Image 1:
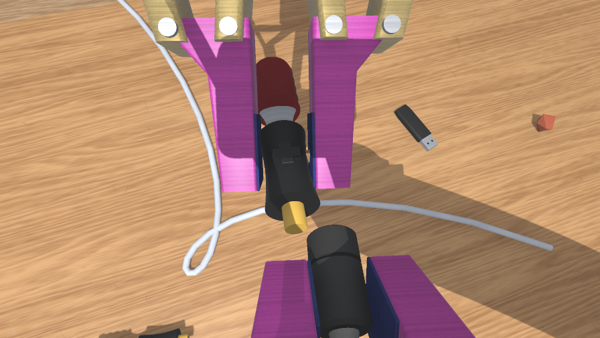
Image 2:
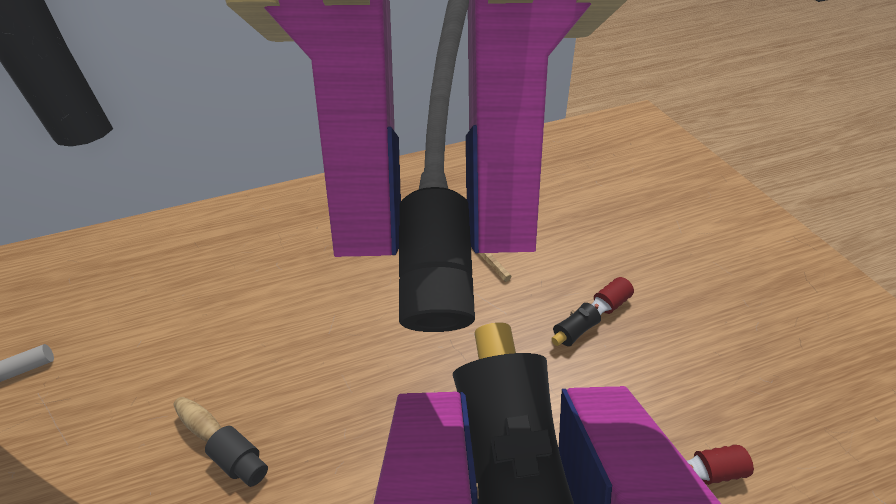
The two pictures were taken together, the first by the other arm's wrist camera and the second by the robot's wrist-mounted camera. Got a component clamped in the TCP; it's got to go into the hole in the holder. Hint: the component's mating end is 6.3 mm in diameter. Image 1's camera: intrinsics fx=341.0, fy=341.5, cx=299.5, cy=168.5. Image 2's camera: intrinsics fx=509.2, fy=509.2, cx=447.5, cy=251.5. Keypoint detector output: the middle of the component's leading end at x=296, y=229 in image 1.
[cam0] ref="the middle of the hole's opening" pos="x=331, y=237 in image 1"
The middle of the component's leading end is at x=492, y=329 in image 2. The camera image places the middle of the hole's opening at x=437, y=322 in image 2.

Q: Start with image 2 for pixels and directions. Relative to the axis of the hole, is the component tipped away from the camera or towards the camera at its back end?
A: Towards

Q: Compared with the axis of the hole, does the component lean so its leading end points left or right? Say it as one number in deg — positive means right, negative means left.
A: -6

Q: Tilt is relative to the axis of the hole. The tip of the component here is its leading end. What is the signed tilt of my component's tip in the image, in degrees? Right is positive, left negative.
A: -6°
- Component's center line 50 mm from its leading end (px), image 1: x=276, y=102
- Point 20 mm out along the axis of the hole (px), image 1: x=323, y=180
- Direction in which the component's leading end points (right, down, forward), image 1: [0.15, 0.79, -0.60]
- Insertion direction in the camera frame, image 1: [0.05, 0.74, -0.67]
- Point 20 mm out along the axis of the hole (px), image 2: x=440, y=445
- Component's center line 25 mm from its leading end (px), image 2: x=521, y=489
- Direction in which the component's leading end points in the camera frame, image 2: [-0.13, -0.87, 0.47]
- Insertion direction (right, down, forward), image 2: [-0.03, -0.92, 0.40]
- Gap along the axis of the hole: 1.9 mm
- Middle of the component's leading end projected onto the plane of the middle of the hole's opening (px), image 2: x=491, y=318
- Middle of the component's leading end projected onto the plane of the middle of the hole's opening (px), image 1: x=296, y=235

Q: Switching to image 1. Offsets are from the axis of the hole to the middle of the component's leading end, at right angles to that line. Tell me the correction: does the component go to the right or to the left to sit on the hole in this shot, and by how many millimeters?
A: To the right, 9.1 millimeters
